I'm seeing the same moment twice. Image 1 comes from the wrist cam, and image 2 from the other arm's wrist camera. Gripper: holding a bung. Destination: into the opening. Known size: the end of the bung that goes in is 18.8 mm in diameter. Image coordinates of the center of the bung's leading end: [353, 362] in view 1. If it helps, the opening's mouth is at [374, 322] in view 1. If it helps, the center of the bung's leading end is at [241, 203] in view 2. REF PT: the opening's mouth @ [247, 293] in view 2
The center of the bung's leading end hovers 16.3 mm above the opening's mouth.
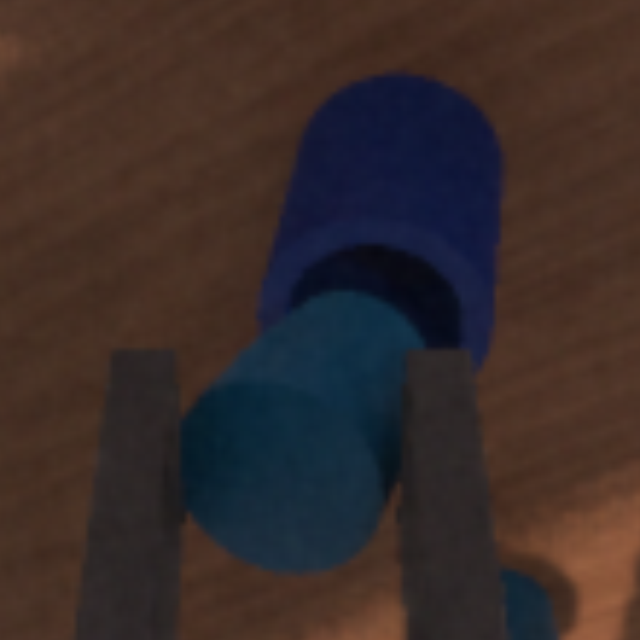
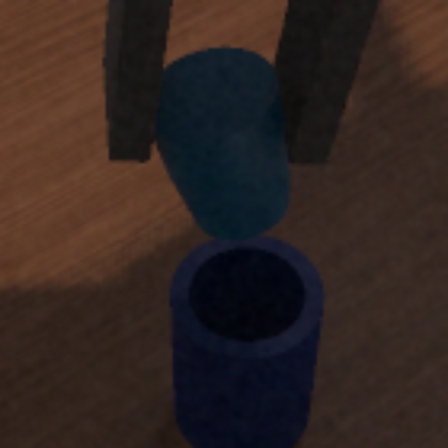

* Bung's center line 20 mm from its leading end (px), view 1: [287, 462]
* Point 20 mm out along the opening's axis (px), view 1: [356, 429]
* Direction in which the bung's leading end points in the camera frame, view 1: [0.33, -0.50, 0.80]
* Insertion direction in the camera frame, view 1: [0.12, -0.59, 0.80]
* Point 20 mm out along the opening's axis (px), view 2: [250, 215]
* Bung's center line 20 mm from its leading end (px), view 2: [214, 109]
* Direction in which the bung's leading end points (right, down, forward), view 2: [0.20, 0.63, 0.75]
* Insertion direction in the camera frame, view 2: [-0.02, 0.59, 0.80]
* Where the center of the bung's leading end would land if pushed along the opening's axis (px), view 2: [239, 267]
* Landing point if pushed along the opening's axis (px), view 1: [368, 277]
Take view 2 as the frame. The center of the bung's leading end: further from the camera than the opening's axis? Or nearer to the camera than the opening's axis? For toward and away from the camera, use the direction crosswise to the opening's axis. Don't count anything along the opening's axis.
Further
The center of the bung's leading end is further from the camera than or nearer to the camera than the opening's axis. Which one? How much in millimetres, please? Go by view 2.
Further, 5 mm
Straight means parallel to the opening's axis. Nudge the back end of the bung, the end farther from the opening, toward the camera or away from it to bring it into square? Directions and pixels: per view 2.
Toward the camera
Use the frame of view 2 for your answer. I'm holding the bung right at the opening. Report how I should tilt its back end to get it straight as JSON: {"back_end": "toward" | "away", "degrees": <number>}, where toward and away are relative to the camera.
{"back_end": "toward", "degrees": 2.9}
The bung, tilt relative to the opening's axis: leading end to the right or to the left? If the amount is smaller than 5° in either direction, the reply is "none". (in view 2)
Right
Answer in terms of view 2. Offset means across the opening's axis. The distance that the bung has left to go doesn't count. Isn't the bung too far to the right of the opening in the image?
No
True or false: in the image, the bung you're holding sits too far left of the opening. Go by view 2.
True
